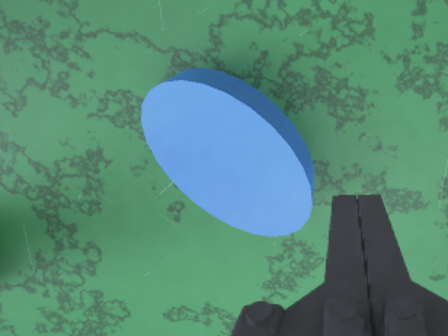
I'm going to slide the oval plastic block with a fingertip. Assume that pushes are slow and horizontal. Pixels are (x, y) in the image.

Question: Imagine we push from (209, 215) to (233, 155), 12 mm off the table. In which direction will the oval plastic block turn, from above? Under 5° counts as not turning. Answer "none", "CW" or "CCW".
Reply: none
